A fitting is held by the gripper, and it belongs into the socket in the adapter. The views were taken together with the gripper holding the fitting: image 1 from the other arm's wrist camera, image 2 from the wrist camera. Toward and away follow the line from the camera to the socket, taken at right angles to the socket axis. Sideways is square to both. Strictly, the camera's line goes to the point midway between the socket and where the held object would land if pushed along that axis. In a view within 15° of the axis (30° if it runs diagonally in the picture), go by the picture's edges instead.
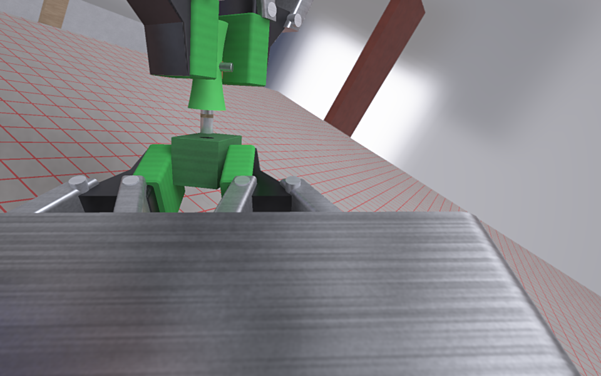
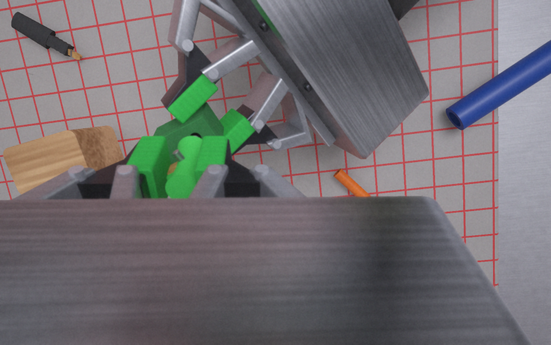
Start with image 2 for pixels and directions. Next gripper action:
It's lined up and straight, so guide it straight in.
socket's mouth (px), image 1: (206, 137)
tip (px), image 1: (206, 132)
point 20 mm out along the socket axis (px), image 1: (208, 77)
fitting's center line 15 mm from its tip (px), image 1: (207, 88)
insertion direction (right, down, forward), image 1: [-0.08, 0.97, 0.21]
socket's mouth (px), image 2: (195, 137)
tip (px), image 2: (195, 139)
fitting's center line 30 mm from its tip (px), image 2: (185, 179)
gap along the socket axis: 1.6 mm
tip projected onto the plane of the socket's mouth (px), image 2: (195, 137)
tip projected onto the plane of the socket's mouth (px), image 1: (206, 137)
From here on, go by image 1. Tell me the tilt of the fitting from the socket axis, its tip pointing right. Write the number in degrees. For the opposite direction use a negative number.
0.8
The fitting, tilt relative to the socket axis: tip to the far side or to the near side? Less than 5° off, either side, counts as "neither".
neither
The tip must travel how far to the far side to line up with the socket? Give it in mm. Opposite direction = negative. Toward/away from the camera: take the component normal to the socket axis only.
-0.1
